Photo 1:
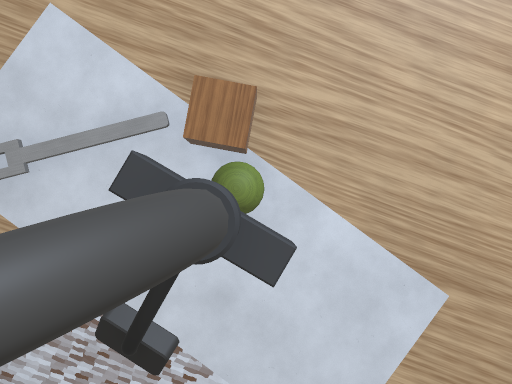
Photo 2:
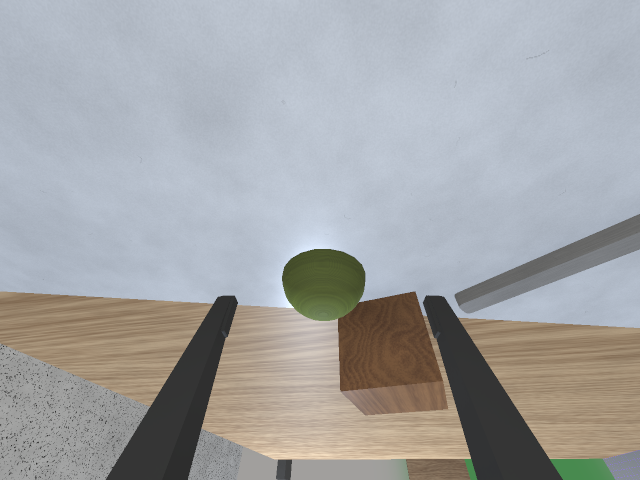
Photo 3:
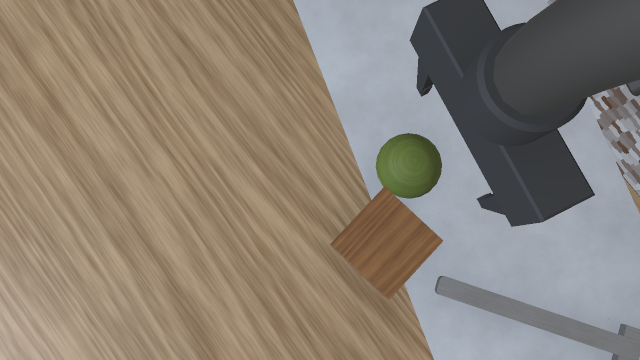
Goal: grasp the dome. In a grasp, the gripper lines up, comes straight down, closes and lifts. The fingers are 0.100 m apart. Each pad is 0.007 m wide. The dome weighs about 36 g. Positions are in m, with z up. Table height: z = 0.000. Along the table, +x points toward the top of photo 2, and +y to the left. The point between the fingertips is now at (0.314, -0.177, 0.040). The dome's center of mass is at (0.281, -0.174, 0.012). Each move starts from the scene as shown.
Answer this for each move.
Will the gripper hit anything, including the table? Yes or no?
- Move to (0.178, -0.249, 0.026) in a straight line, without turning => No
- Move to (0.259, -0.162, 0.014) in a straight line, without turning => Yes
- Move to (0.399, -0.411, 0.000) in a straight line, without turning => Yes
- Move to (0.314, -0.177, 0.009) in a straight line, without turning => No
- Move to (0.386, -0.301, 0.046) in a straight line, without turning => No
